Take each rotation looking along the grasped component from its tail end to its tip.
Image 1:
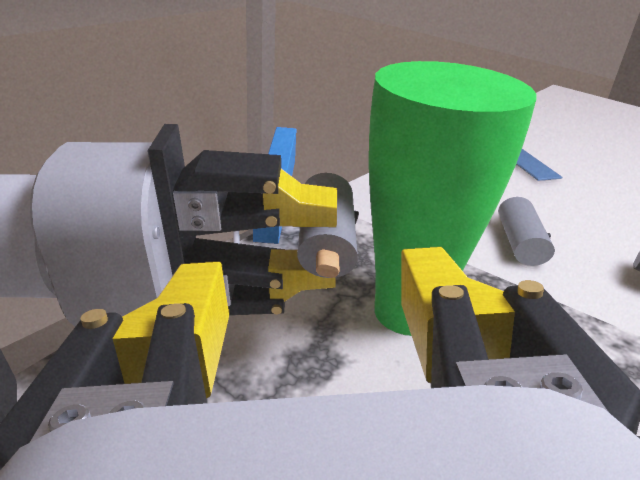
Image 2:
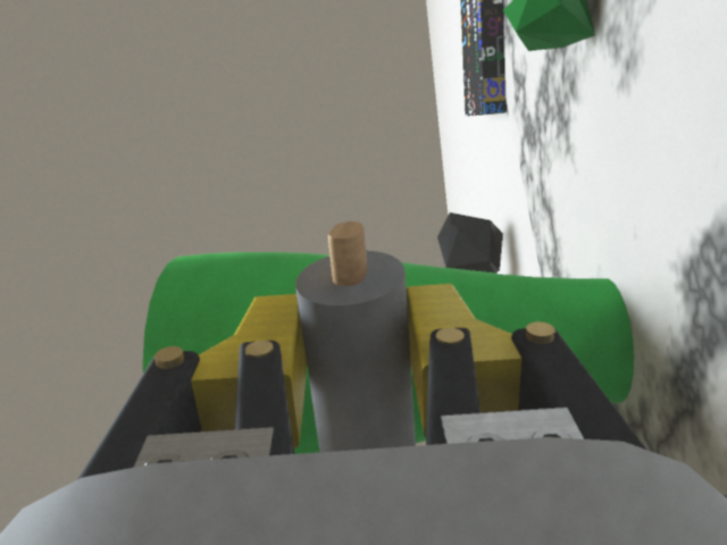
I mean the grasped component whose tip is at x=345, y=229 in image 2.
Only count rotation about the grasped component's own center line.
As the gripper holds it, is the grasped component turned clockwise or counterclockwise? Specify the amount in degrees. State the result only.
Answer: counterclockwise, 16°
